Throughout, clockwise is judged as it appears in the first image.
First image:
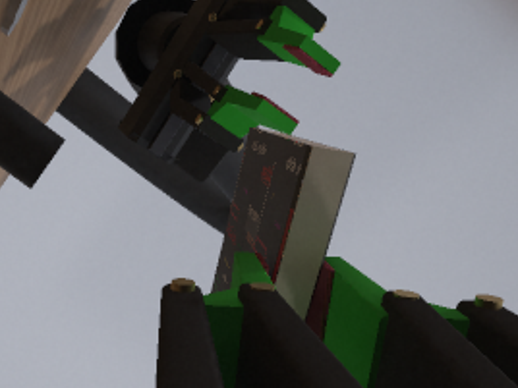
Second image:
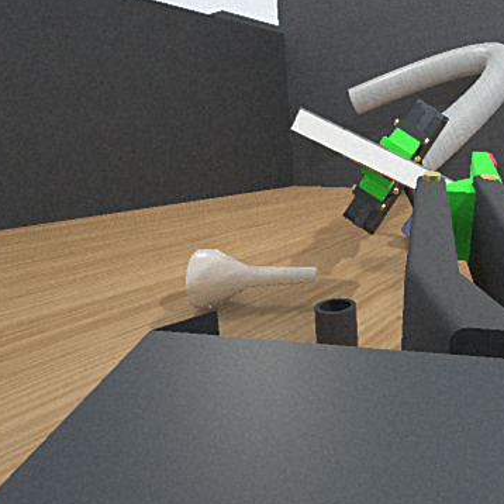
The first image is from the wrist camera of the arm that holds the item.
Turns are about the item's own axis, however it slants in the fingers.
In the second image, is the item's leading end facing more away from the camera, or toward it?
Toward
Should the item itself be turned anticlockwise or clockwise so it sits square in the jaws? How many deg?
8° anticlockwise
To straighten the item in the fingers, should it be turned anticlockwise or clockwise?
Anticlockwise
